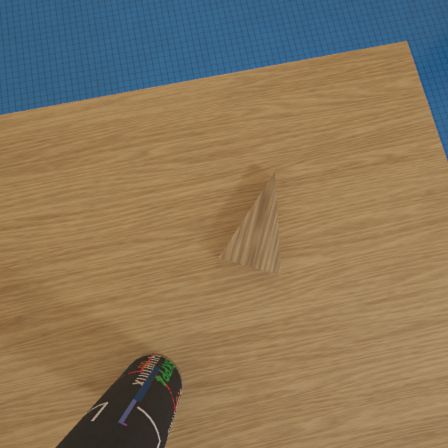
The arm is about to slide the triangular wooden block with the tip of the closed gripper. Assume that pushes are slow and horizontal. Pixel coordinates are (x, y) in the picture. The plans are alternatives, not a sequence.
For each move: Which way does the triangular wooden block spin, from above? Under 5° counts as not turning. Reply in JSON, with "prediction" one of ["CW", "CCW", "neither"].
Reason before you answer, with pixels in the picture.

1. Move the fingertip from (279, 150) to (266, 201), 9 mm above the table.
Center of mass: (257, 234)
The line of the push goes through the center of mass.
That leaves almost no lever to turn it.
Answer: {"prediction": "neither"}

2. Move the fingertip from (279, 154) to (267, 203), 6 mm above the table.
Center of mass: (257, 234)
Looking along the push, its line passes 1 mm left of the center of mass.
That leaves almost no lever to turn it.
Answer: {"prediction": "neither"}
